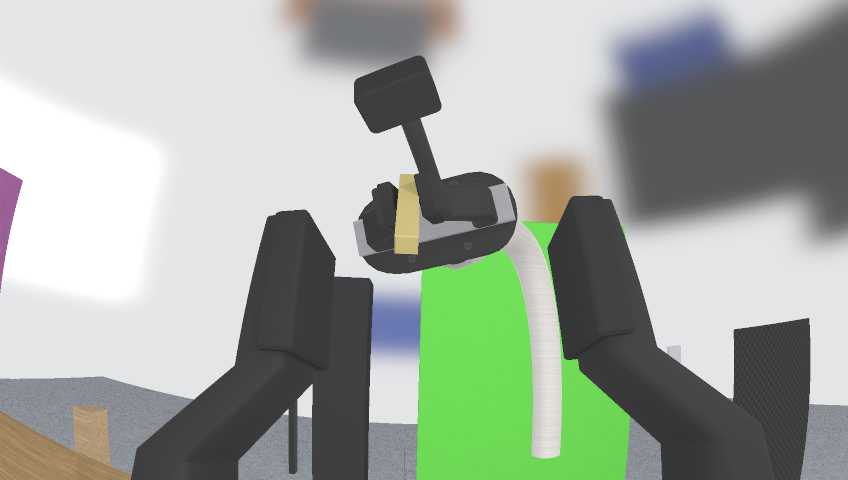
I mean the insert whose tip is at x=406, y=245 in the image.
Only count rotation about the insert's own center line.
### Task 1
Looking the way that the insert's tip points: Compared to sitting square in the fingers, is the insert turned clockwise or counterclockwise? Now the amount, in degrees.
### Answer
Counterclockwise, 20°

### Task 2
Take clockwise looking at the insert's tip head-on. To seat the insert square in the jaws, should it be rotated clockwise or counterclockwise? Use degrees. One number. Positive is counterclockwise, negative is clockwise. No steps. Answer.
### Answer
20
